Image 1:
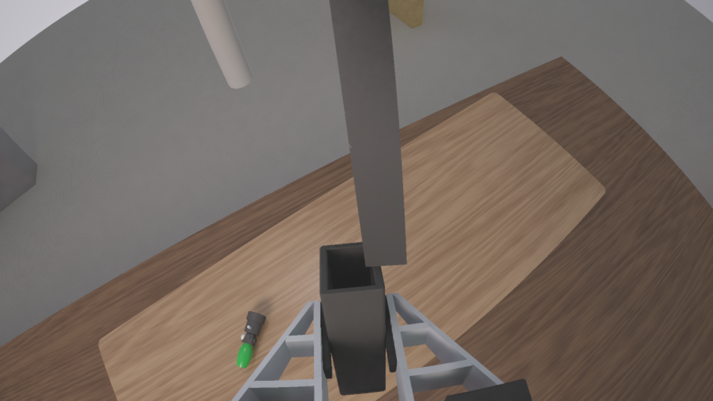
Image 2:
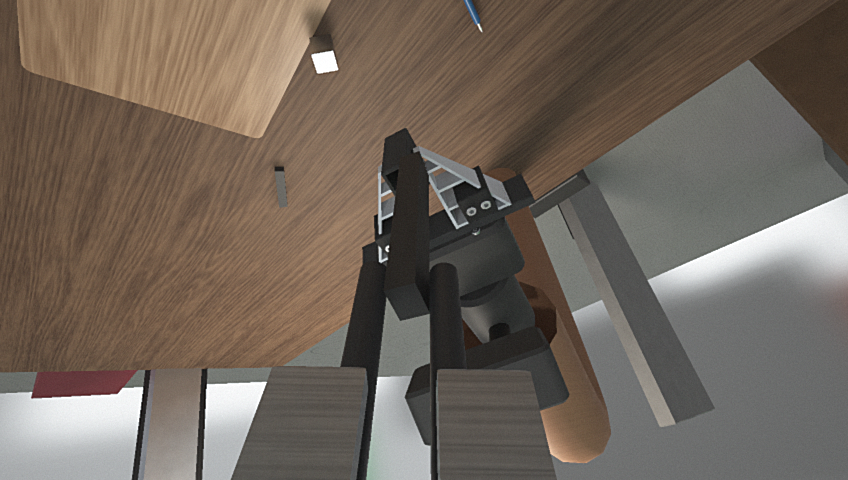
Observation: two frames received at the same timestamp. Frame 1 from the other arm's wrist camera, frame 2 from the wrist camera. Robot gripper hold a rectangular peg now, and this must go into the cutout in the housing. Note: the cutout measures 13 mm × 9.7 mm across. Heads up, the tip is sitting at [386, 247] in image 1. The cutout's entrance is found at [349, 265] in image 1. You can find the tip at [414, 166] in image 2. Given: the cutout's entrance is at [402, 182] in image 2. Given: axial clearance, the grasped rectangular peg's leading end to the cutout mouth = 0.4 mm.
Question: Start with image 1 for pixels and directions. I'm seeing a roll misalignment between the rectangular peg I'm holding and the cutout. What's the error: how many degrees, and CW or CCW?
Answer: 8° CW

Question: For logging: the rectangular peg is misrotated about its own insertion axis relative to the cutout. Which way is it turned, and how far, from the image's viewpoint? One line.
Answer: clockwise 8 degrees

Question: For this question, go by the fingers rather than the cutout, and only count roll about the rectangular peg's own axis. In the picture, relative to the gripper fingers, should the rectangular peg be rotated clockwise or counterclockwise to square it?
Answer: It should be rotated clockwise.

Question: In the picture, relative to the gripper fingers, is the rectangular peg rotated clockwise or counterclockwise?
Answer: It's rotated counterclockwise.

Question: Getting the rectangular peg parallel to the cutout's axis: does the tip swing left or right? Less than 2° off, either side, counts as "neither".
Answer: left

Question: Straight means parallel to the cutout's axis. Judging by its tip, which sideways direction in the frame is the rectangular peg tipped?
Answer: Right

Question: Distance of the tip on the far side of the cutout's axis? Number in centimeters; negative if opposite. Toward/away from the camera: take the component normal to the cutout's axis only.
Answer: 0.5

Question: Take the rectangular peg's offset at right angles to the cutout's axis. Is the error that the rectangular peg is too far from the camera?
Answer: Yes
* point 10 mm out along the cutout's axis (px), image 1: [346, 228]
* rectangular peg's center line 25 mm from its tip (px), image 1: [376, 146]
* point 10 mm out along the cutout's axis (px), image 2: [402, 192]
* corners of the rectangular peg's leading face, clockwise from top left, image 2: [400, 157], [419, 150], [428, 175], [410, 180]
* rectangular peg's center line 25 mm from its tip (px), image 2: [413, 194]
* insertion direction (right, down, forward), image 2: [-0.04, -0.57, 0.82]
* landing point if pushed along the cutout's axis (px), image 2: [414, 165]
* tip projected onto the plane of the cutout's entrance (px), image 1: [386, 249]
